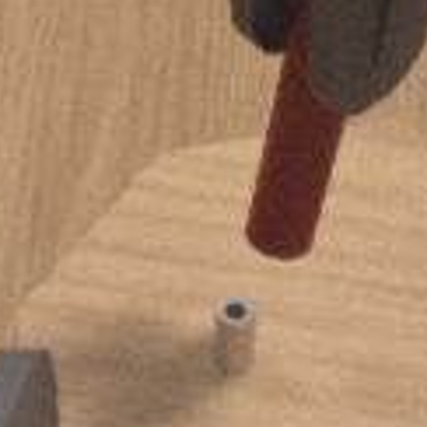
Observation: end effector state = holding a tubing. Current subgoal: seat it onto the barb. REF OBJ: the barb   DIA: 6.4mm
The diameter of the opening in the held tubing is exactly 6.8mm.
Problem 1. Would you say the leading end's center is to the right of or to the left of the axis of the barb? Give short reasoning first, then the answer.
Leading end at (278, 237), barb at (235, 311)
Gap along the axis ≈ 10.6 mm
Pushed straight on, it lands at (276, 281)
Its miss has a component of 39.5 px to the right
Scale that way ≈ 6.64 px/mm
Offset = 39.5 / 6.64 = 5.9 mm
Answer: right

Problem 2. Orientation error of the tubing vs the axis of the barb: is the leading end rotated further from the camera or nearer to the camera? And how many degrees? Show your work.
If it were straight, the tubing would be seen about 39° from end-on
It's seen about 49° from end-on
Its rear end leans 49 - 39 = 10° further from the camera, so its leading end points nearer to the camera
Answer: nearer, 10 degrees

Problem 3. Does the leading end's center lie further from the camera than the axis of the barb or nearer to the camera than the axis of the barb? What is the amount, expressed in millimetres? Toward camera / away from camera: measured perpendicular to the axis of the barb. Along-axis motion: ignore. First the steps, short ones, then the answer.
Leading end at (278, 237), barb at (235, 311)
Gap along the axis ≈ 10.6 mm
Pushed straight on, it lands at (276, 281)
Its miss has a component of 31.1 px further from the camera
Scale that way ≈ 5.38 px/mm
Offset = 31.1 / 5.38 = 5.8 mm
Answer: further, 5.8 mm

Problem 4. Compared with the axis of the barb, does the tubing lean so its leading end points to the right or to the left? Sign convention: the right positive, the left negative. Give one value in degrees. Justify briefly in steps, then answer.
Leading end at (278, 237)
20 mm back along its center line: (305, 128)
If it were straight, that would be at (283, 144)
The difference has a component of 21.6 px to the right
At about 7.44 px/mm, that's 21.6 / 7.44 = 2.9 mm
Its rear end leans asin(2.9 / 20) = 8° that way, so its leading end points to the left
Answer: -8
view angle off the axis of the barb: 36 degrees
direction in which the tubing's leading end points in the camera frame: [-0.19, 0.65, 0.73]
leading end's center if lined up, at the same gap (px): (236, 268)
